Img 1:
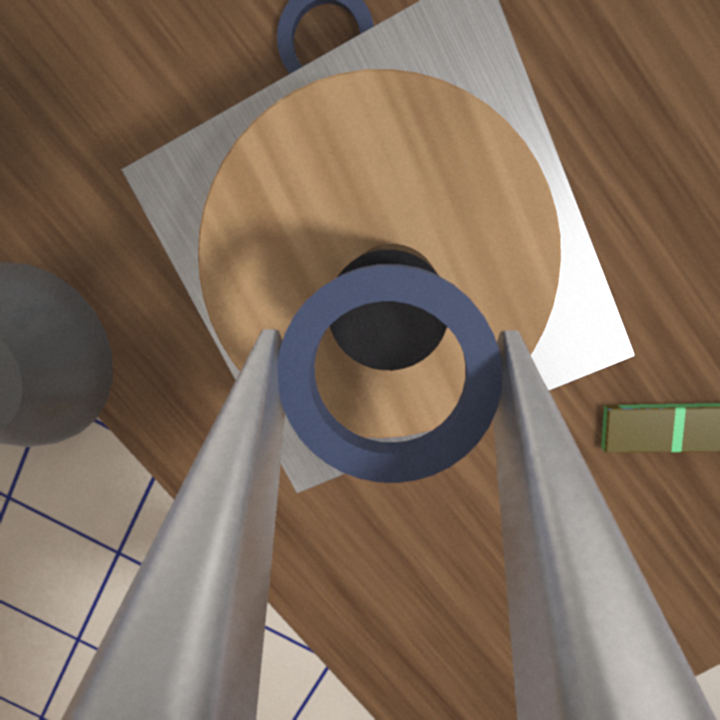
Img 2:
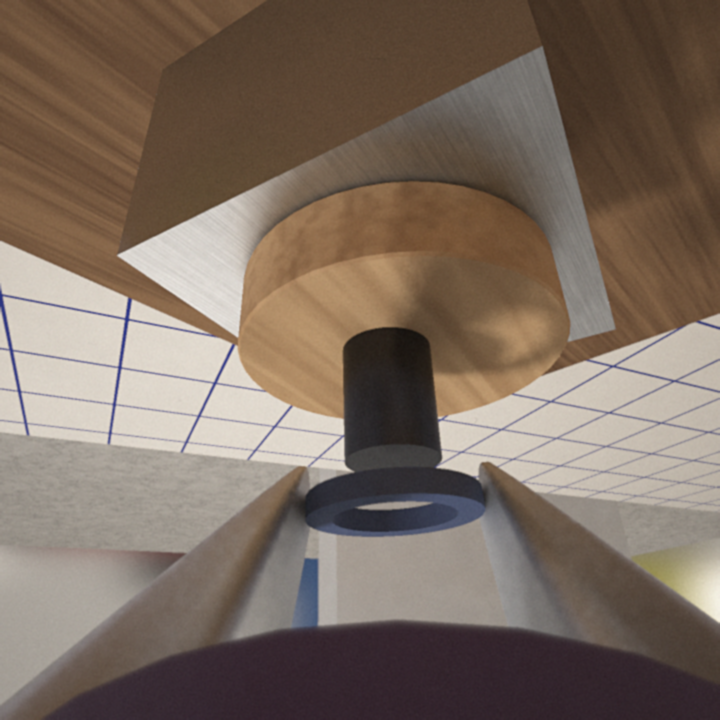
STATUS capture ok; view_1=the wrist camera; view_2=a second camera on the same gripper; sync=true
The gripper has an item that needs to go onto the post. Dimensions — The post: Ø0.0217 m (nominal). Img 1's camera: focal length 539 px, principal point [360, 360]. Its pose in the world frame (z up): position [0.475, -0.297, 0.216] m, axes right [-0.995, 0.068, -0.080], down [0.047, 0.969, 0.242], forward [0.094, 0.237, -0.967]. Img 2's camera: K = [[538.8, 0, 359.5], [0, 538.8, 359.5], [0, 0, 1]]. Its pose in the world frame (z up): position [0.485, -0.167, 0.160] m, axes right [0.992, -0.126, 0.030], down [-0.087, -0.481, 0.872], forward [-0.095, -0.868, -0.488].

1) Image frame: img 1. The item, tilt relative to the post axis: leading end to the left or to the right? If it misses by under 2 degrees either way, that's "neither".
neither
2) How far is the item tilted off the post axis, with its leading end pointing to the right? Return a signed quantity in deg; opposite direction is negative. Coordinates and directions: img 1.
+1
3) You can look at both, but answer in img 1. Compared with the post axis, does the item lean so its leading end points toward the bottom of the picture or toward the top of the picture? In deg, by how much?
0 degrees
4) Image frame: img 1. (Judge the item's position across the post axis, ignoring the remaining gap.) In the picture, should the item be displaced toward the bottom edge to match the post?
No
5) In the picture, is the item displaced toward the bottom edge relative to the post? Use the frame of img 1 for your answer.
Yes
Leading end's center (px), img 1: [388, 372]
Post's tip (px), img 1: [387, 311]
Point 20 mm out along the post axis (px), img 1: [383, 333]
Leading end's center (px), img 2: [393, 494]
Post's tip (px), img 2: [393, 461]
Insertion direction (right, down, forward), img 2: [-0.03, -0.87, 0.49]
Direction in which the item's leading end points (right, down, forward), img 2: [-0.05, -0.87, 0.49]
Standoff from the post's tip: 0.9 cm
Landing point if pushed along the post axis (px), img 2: [390, 448]
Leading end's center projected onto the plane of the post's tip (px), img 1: [390, 358]
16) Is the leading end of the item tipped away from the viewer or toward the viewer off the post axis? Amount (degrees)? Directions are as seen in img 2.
0 degrees
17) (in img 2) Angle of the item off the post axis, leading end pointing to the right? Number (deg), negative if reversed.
-1
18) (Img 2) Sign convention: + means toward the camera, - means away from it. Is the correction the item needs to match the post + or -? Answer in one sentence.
The correction is -.
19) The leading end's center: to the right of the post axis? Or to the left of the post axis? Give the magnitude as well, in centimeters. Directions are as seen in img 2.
0.0 cm
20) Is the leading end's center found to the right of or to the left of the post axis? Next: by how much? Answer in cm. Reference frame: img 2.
0.0 cm
